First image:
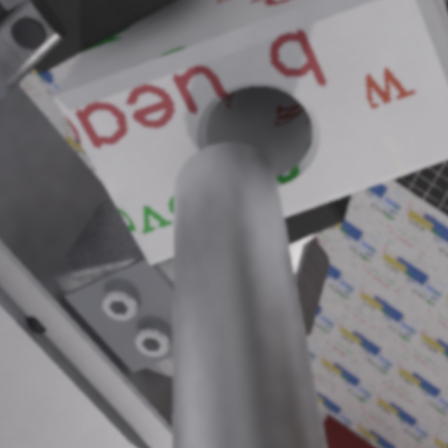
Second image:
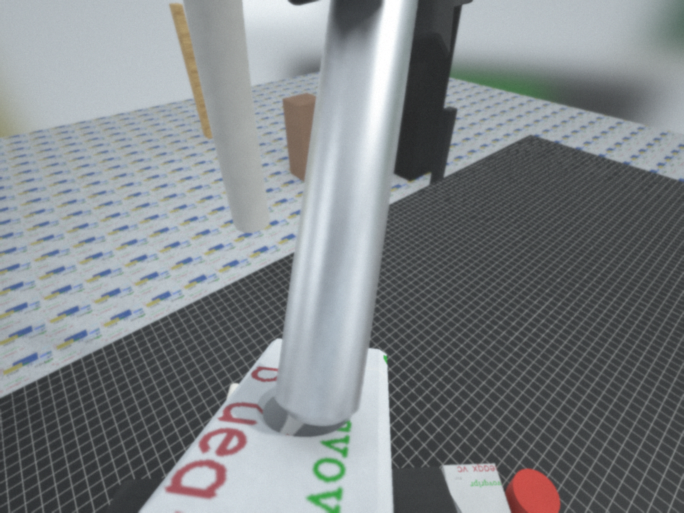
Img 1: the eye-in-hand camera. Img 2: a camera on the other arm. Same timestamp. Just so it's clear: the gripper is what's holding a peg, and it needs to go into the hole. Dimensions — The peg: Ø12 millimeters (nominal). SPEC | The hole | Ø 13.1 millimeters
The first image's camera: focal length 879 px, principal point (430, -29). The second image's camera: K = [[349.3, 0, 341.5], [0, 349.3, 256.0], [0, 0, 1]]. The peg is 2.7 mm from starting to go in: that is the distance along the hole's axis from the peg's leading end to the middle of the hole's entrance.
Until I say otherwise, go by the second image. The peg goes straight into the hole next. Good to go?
No. Swing the peg's rear end 5° left and 8° toward the camera, pivoting on its leading end. Shift the peg 0.0015 m left and 0.0054 m away from the camera. Then slide it straight in.
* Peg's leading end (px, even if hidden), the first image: (225, 178)
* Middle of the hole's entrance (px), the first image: (259, 136)
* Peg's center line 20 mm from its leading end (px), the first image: (235, 286)
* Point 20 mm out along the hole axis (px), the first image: (241, 237)
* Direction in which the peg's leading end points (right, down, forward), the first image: [-0.26, -0.33, 0.91]
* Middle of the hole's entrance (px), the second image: (305, 405)
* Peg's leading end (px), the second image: (316, 410)
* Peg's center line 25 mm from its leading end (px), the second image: (341, 232)
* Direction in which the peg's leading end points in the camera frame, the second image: [-0.14, 0.99, 0.01]
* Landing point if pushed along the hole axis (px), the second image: (315, 427)
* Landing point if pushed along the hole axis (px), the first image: (228, 166)
